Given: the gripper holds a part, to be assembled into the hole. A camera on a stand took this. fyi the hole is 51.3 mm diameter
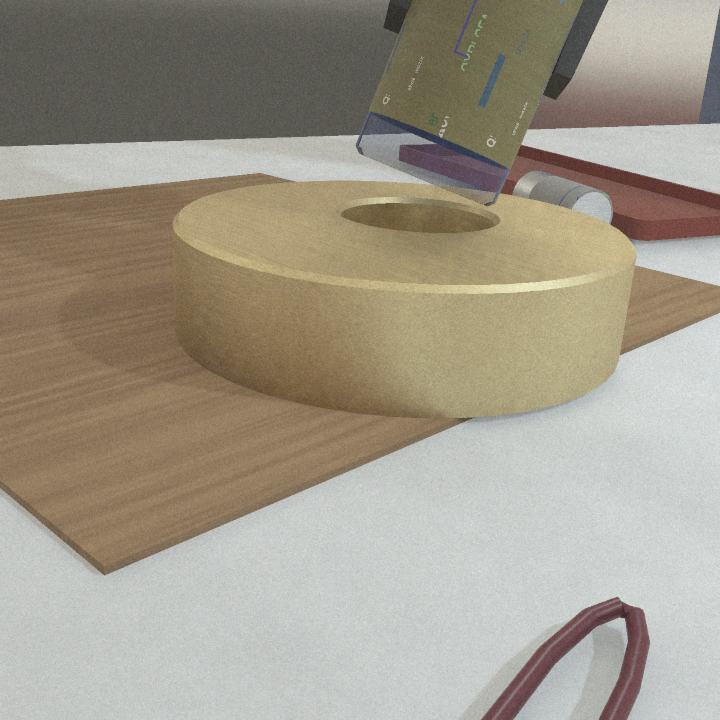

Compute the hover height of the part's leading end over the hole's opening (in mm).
11.1
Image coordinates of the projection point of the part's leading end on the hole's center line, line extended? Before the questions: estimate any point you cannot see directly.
(420, 180)
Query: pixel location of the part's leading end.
(423, 180)
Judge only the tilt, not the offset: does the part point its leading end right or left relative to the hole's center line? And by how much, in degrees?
18.2° left
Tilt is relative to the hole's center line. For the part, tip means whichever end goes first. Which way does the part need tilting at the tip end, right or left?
Right
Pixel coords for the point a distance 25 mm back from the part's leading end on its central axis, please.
(453, 107)
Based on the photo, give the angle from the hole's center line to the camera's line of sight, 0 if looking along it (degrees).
78.3
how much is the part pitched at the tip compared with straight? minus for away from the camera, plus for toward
+9.8°
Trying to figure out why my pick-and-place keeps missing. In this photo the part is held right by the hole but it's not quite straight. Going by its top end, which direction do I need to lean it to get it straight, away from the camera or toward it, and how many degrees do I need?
Toward the camera, 9.8°
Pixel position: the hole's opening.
(417, 213)
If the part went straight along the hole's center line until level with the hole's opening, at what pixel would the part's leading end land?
(420, 213)
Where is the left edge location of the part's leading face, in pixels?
(359, 153)
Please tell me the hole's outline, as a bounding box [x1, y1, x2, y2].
[340, 198, 494, 231]
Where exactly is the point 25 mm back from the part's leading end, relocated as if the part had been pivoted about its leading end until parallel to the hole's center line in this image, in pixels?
(429, 101)
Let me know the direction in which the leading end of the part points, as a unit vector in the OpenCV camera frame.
[-0.37, 0.90, 0.20]
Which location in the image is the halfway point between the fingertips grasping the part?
(475, 52)
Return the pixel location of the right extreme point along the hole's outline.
(494, 218)
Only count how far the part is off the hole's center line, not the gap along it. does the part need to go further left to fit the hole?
yes
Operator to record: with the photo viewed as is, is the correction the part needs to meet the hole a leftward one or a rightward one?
Leftward
